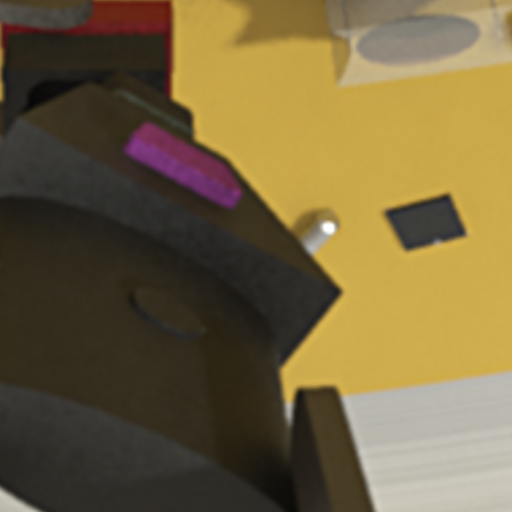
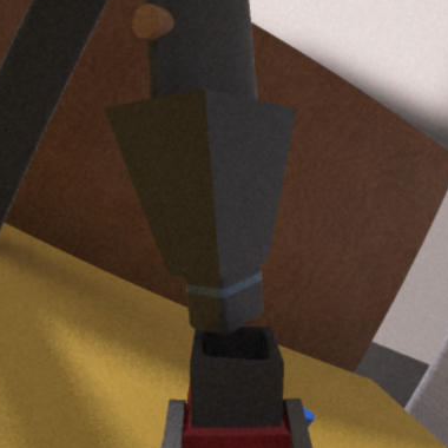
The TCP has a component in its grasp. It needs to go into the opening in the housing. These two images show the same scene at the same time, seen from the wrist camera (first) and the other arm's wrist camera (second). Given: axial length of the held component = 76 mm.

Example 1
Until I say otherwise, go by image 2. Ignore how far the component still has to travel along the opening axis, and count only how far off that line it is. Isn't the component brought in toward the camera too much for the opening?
No
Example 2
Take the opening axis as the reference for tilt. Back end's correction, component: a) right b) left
a
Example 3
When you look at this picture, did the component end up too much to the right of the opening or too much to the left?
left
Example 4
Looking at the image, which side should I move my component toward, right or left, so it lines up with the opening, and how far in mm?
Right, 2 mm
